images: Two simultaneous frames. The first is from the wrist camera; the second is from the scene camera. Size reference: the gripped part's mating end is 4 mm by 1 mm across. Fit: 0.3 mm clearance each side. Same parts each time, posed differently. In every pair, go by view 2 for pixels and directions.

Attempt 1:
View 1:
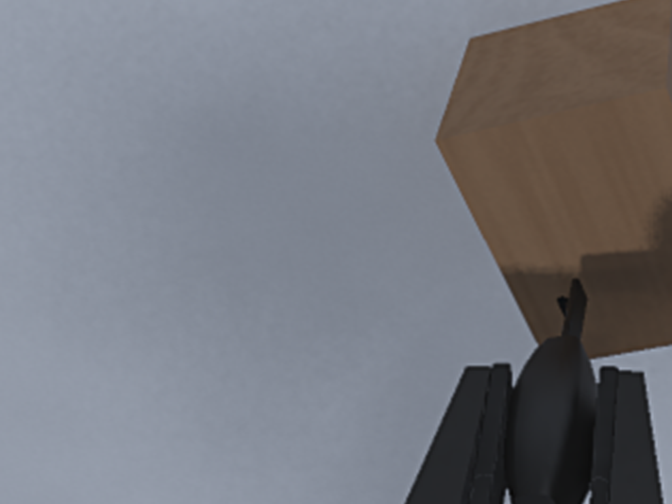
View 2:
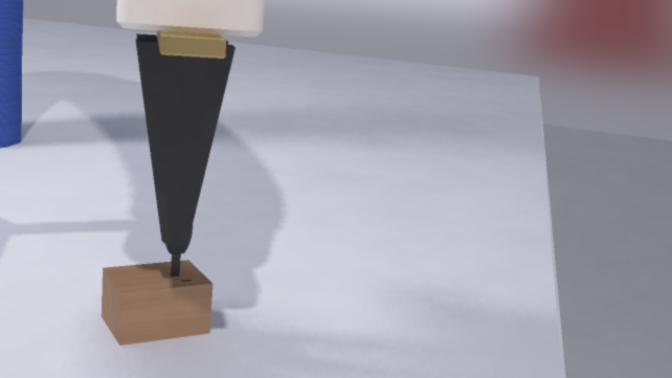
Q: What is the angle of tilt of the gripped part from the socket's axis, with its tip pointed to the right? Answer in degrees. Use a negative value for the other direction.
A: 0

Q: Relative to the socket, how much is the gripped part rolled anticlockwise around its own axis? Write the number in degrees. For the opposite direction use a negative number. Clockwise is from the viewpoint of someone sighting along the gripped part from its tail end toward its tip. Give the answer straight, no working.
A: 0

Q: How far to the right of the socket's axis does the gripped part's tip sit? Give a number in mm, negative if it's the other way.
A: -5

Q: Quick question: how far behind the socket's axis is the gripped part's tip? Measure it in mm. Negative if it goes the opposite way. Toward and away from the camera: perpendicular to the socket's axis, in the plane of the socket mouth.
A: 2

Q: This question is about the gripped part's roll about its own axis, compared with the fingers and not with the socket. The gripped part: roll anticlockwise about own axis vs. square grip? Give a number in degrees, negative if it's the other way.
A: 18

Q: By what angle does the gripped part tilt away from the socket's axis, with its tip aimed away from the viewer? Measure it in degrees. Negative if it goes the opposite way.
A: 2

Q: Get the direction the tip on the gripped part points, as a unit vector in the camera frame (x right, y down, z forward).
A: [-0.09, 0.95, 0.31]

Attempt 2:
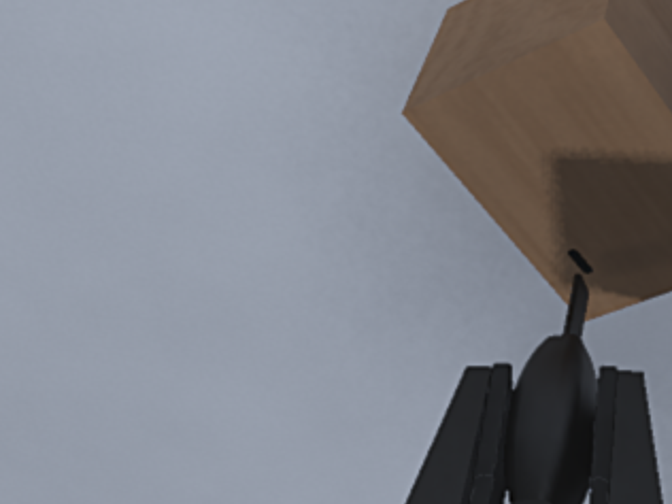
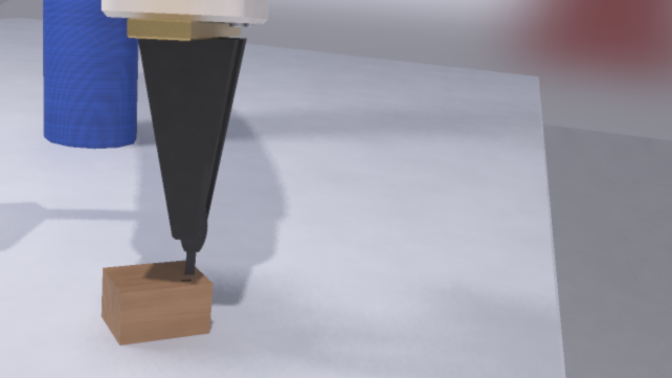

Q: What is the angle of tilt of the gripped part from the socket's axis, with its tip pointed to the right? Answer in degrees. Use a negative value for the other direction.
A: -1

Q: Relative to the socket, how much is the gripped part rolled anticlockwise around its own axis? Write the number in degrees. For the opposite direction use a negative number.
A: -15

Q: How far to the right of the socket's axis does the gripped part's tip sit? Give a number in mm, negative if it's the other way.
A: 1

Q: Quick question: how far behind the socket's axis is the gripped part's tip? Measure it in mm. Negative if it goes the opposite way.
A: 0

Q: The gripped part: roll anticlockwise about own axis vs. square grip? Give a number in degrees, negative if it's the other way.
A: 17

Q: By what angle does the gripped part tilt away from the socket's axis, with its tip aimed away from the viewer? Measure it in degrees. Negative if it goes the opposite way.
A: 0

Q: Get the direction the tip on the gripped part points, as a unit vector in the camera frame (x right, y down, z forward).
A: [-0.10, 0.96, 0.28]

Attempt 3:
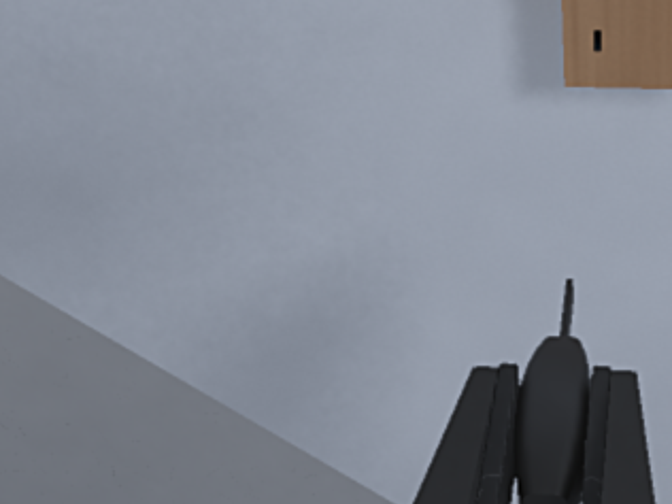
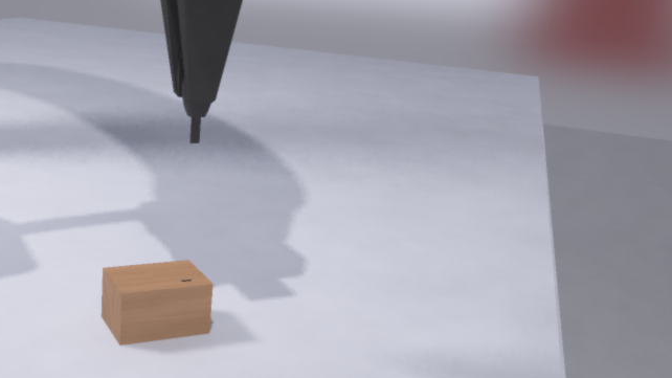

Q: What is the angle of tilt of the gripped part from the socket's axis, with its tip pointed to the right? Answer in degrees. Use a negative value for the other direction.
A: 0

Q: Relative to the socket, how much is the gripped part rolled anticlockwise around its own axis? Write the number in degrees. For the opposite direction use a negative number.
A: 0

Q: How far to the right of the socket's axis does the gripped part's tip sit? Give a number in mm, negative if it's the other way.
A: 0

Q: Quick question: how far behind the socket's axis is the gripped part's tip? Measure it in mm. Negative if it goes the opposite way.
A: 0

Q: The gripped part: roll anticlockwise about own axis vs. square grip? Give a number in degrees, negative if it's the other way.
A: 0

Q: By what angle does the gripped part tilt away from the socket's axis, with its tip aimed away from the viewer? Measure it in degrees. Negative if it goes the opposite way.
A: 0

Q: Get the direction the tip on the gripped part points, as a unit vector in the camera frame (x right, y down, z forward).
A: [-0.08, 0.96, 0.28]

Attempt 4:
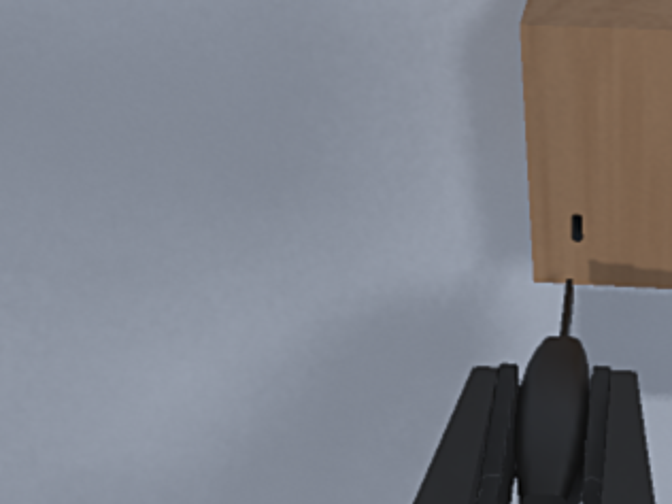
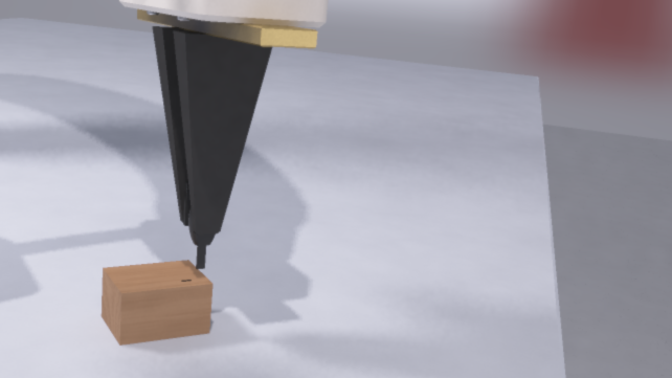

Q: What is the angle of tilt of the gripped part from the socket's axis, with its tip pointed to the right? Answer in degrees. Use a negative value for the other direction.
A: 0

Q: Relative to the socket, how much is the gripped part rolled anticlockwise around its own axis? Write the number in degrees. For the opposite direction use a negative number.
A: 0

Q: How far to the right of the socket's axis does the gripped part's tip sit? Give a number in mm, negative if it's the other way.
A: 5

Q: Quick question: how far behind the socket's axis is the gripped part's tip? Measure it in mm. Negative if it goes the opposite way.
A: 2

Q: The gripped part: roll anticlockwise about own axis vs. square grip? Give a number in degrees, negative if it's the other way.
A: 0

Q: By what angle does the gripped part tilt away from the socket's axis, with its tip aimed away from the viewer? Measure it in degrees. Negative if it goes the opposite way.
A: -2

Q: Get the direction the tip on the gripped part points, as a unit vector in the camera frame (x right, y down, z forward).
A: [-0.08, 0.97, 0.24]

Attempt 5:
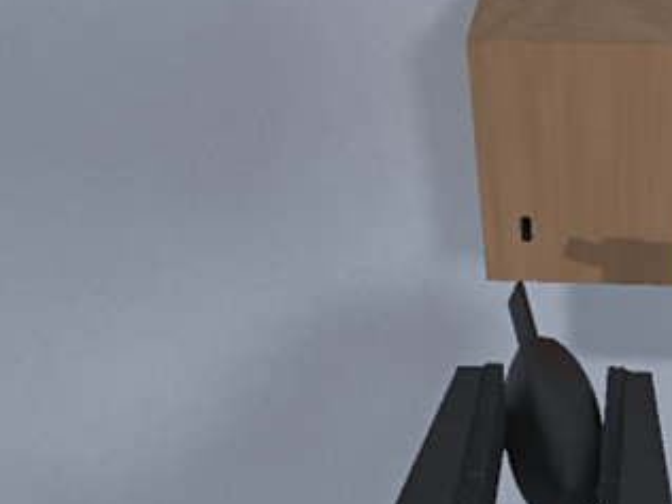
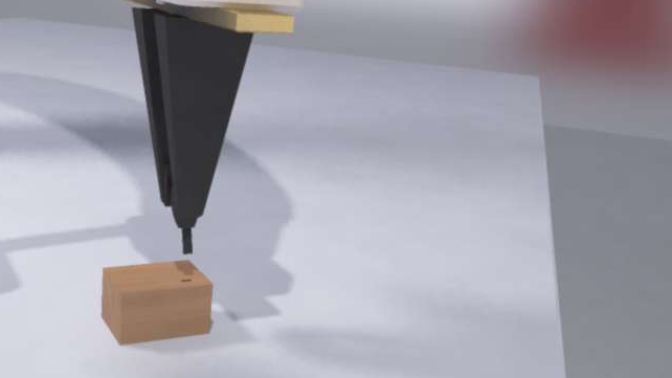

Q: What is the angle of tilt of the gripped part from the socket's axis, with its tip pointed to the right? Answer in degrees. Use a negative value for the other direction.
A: 6

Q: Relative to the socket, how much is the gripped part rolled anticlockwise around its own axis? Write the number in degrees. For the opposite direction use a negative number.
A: -23

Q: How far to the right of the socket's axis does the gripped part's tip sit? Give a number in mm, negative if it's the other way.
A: 0

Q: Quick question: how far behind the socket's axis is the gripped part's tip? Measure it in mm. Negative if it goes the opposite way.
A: 0

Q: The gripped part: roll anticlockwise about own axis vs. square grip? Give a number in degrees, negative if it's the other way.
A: -23

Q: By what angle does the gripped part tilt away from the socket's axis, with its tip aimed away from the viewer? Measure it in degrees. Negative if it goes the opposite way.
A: -17

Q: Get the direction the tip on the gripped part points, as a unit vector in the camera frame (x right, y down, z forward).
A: [0.05, 1.00, 0.00]
